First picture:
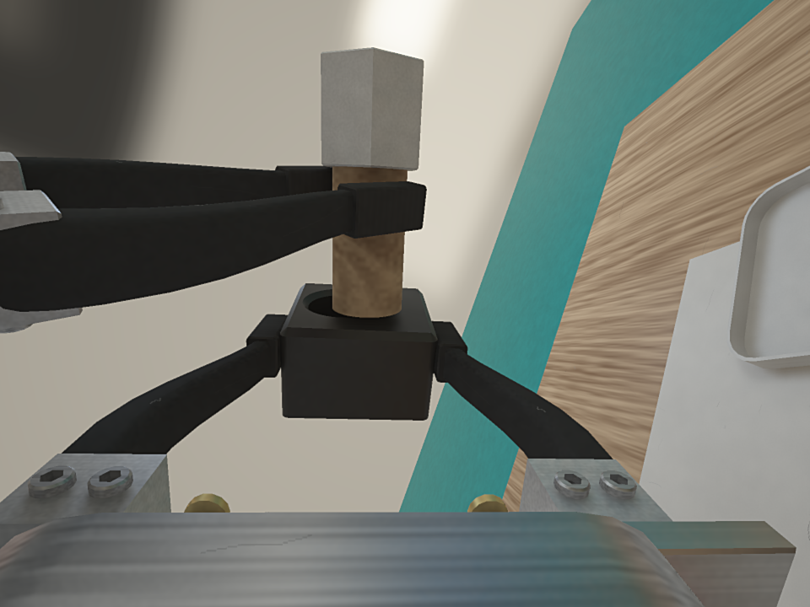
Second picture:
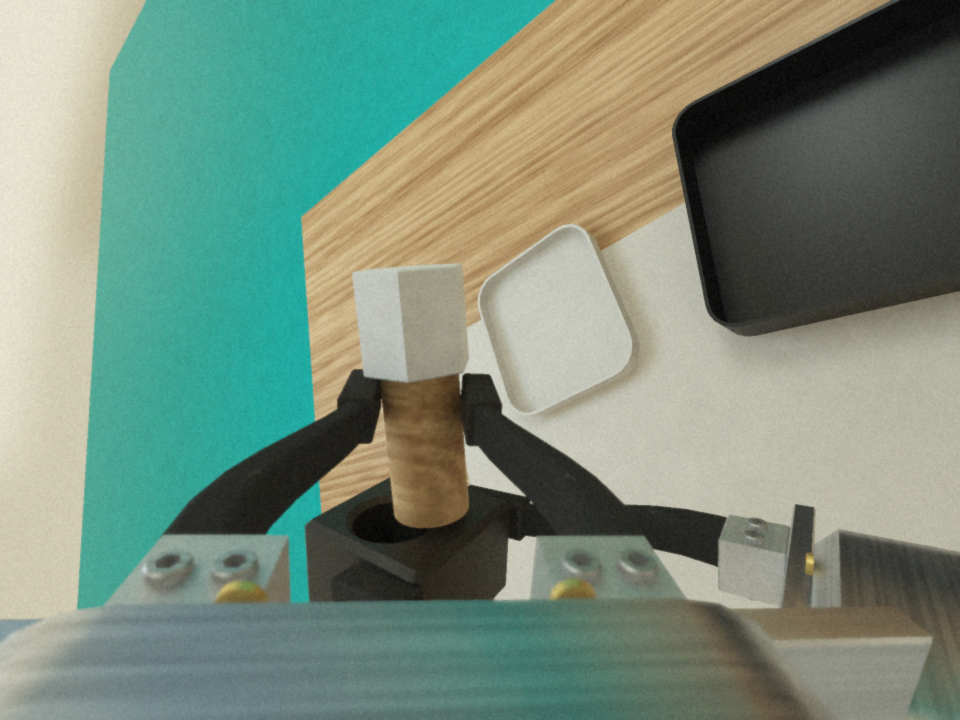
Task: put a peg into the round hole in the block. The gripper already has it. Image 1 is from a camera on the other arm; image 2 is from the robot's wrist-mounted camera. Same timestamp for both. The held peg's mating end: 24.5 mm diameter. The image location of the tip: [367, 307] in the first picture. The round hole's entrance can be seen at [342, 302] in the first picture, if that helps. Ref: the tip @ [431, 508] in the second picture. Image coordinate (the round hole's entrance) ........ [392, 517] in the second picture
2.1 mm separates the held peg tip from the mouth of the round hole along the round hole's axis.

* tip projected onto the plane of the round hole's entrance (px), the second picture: [431, 513]
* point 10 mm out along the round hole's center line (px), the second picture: [391, 489]
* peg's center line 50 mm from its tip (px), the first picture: [370, 159]
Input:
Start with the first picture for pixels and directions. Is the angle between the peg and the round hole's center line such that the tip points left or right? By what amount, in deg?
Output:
right, 1°
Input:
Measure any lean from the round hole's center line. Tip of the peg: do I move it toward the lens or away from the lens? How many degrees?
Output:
Away from the lens, 6°
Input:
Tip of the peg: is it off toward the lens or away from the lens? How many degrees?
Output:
Toward the lens, 6°
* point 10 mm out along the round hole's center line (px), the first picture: [343, 276]
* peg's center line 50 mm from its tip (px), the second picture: [418, 359]
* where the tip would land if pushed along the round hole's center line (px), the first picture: [366, 312]
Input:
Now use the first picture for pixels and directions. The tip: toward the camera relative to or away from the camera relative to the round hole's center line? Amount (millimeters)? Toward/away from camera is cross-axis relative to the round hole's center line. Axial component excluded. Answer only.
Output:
toward, 9 mm
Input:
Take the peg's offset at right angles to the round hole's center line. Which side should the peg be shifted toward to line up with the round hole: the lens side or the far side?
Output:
the far side
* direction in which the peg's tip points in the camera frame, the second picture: [0.06, 0.97, 0.21]
